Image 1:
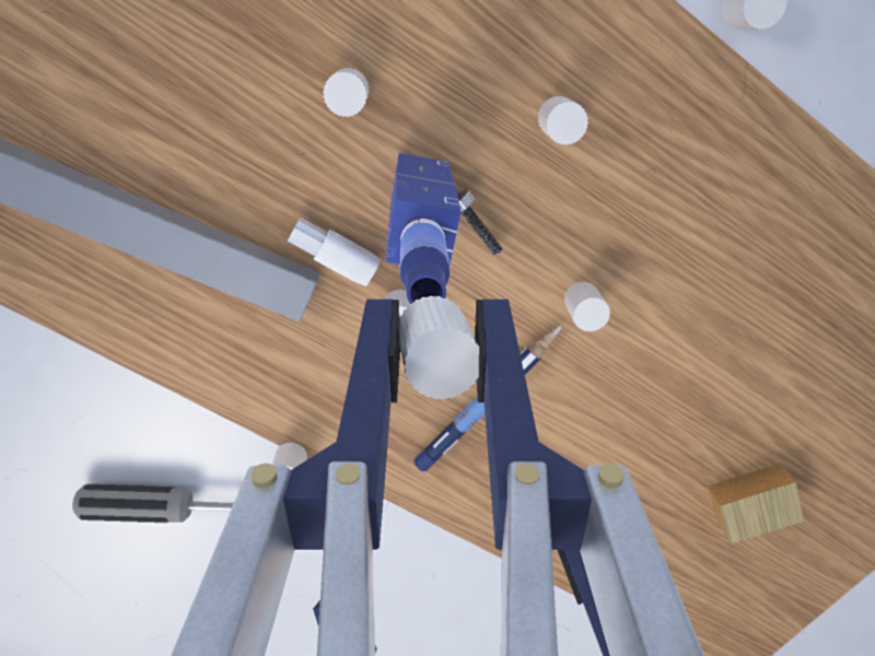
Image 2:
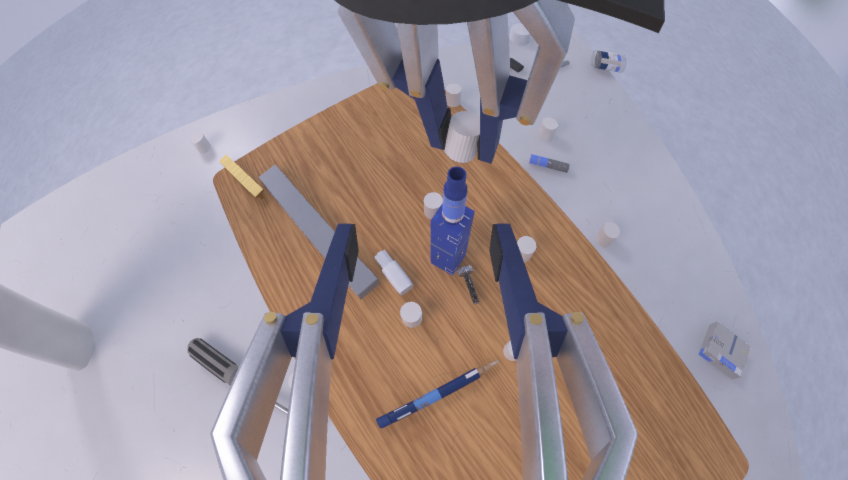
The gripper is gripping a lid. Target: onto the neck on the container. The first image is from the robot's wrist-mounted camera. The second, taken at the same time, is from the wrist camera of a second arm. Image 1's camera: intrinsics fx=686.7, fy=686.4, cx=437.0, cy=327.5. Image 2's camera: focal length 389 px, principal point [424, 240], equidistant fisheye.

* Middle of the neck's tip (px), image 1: [426, 293]
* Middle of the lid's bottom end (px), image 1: [431, 329]
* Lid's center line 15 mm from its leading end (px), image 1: [439, 351]
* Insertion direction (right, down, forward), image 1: [-0.04, -0.42, 0.91]
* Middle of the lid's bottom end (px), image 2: [460, 149]
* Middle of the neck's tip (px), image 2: [457, 173]
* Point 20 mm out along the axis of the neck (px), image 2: [458, 154]
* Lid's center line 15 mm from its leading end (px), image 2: [465, 132]
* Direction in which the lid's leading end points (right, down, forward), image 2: [-0.09, 0.43, 0.90]
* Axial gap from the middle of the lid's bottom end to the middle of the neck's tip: 25 mm
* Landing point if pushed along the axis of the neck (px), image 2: [458, 174]
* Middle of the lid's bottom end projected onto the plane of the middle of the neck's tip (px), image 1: [429, 293]

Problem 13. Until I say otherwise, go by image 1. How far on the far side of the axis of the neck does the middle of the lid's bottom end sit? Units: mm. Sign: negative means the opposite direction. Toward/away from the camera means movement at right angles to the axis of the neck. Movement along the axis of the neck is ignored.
0

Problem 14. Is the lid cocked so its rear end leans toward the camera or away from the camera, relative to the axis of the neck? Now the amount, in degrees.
3.0 deg toward

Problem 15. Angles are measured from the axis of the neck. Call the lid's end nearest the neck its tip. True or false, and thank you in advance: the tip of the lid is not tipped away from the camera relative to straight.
False

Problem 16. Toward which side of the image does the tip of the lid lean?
Left

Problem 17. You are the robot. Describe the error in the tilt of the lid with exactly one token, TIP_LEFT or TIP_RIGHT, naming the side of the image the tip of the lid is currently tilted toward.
TIP_LEFT

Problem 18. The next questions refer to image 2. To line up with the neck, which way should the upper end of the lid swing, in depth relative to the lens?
Toward the lens

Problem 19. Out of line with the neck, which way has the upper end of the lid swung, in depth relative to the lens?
Away from the lens
